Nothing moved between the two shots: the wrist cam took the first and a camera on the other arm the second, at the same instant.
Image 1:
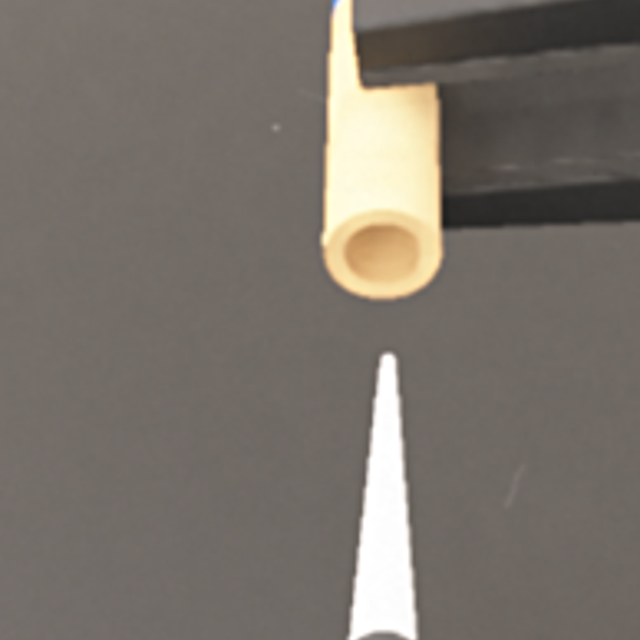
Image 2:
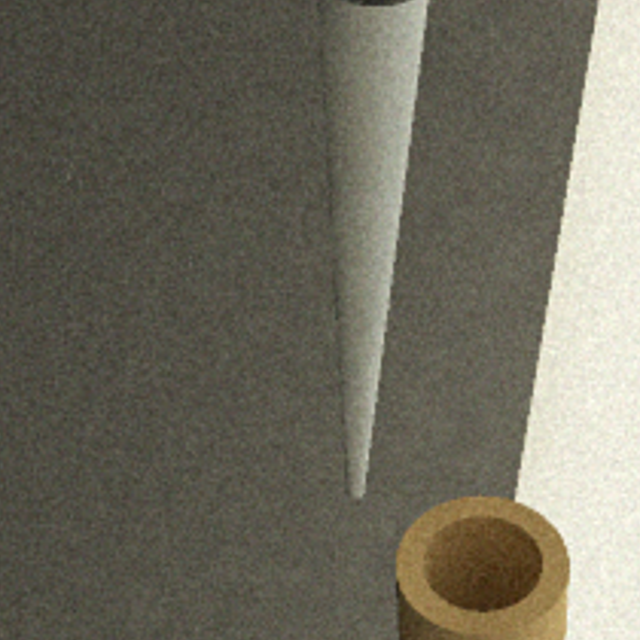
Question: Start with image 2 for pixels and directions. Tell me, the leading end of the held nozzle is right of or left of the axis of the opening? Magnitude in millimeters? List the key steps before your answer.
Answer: Tip at [354, 492], opening at [482, 562]
Gap along the axis ≈ 6.1 mm
Pushed straight in, it lands at [359, 559]
Its miss has a component of 123.3 px left
Scale that way ≈ 16.94 px/mm
Offset = 123.3 / 16.94 = 7.3 mm
=> left, 7.3 mm
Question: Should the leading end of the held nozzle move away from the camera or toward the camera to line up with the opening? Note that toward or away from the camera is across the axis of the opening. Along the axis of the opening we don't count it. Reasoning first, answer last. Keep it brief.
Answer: Image 2: tip at [354, 492], opening at [482, 562]
Image 1: tip at [388, 360], opening at [382, 253]
Let g be the gap along the axis, d the offset away from image 2's camera, and s the offset to the right in image 2
s ≈ -7.3 mm
In image 2 it looks 3.9 mm out along the axis: 0.62 g + 0.78 d + 0.04 s = 3.9
In image 1 it looks 0.6 mm across the axis (right is positive): -0.99 d - 0.16 s = 0.6
Solving: g = 6.0 mm, d = 0.6 mm
=> toward
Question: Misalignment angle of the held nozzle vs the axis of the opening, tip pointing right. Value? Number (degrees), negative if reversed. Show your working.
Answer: Tip at [354, 492]
30 mm back along its center line: [370, 62]
If it were straight, that would be at [326, 62]
The difference has a component of 44.2 px right
At about 21.98 px/mm, that's 44.2 / 21.98 = 2.0 mm
Its tail end leans asin(2.0 / 30) = 4° that way, so its tip points left
=> -4
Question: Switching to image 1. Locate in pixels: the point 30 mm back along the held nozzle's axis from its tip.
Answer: [384, 604]
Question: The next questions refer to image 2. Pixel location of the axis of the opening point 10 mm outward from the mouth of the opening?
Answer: [483, 449]
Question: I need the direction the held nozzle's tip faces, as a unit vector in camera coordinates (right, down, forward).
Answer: [-0.08, 0.74, 0.67]
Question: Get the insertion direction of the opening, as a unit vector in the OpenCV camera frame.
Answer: [-0.01, 0.74, 0.68]
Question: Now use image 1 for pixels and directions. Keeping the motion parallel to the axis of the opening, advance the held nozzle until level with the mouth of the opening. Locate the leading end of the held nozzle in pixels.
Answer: [388, 314]
